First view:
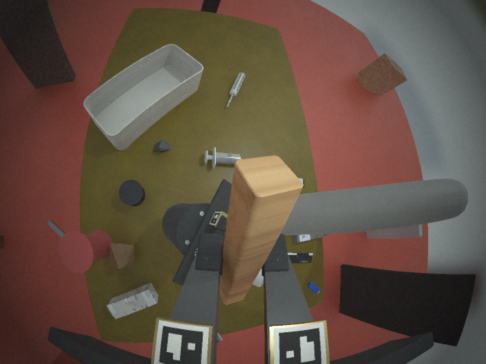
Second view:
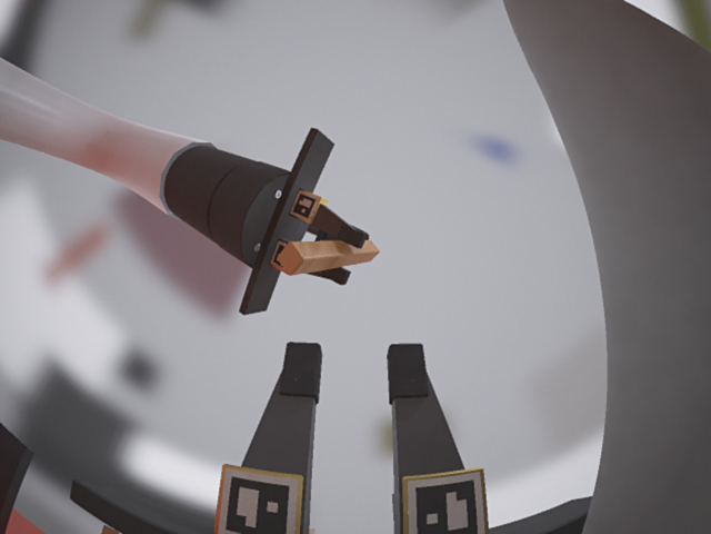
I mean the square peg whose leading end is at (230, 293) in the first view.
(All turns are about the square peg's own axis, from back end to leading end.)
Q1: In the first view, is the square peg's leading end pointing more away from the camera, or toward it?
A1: Away
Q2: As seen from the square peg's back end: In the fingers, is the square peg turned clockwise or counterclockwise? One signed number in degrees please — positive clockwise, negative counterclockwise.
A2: -24
